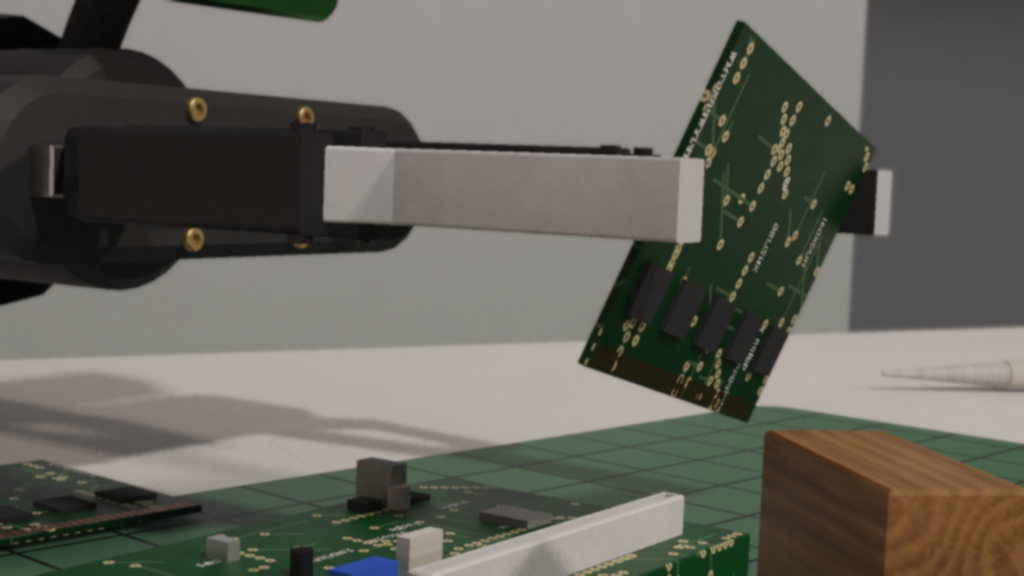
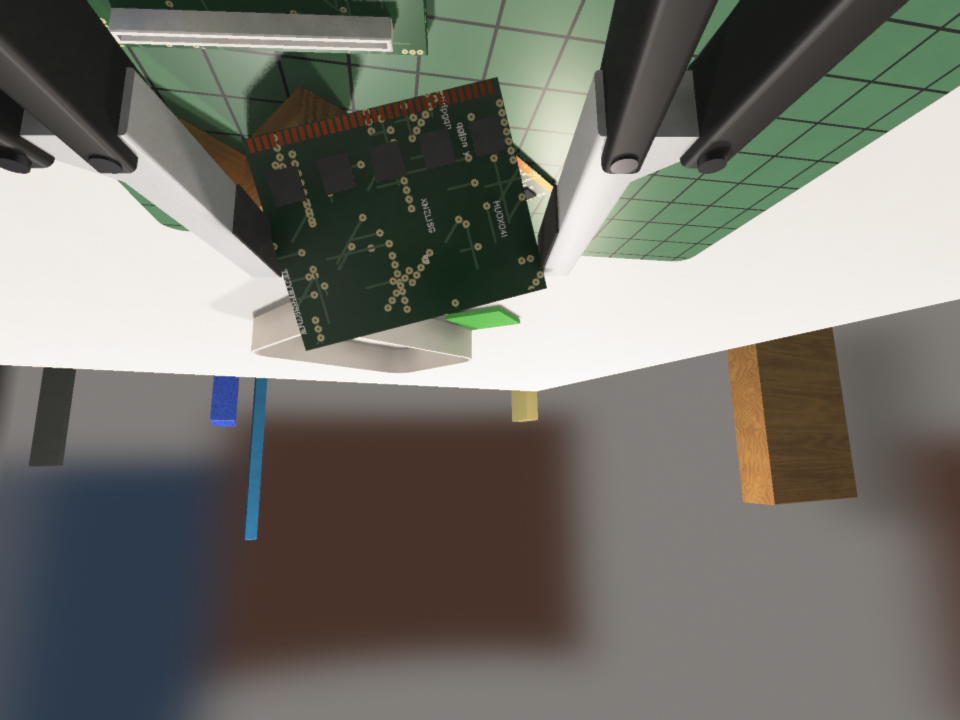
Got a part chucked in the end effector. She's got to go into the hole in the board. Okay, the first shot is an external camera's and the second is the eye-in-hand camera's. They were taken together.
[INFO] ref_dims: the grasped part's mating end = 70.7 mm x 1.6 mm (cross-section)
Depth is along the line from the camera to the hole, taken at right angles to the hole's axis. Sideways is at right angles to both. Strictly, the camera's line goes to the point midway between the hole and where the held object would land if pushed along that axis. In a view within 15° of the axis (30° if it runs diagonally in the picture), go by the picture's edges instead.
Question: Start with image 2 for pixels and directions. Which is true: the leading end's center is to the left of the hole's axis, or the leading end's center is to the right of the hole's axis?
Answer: right
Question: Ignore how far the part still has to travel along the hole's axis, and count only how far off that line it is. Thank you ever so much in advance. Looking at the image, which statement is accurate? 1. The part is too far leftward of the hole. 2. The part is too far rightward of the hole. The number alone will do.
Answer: 2
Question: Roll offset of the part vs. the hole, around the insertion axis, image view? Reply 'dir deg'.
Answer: ccw 1.7
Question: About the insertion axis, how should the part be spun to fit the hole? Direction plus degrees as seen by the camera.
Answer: CW 1.7°
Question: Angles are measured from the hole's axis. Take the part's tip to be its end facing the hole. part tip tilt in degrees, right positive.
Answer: -19.2
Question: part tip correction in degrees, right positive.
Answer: 19.2
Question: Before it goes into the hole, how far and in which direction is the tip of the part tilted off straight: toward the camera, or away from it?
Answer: 12.5° toward the camera
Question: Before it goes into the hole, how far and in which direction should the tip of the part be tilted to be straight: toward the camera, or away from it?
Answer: 12.5° away from the camera
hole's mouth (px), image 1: [562, 527]
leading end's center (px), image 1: [671, 396]
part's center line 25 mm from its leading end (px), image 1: [732, 266]
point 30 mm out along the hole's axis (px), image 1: [570, 341]
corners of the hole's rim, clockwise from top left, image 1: [424, 567], [662, 494], [672, 496], [435, 570]
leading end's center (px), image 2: [370, 108]
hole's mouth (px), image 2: [254, 41]
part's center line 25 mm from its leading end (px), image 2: [395, 201]
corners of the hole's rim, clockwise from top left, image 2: [120, 34], [382, 43], [383, 48], [124, 40]
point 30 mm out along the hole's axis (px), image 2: [246, 142]
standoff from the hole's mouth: 18.2 mm
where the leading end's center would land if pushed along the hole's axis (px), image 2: [372, 50]
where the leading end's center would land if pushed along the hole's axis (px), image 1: [666, 499]
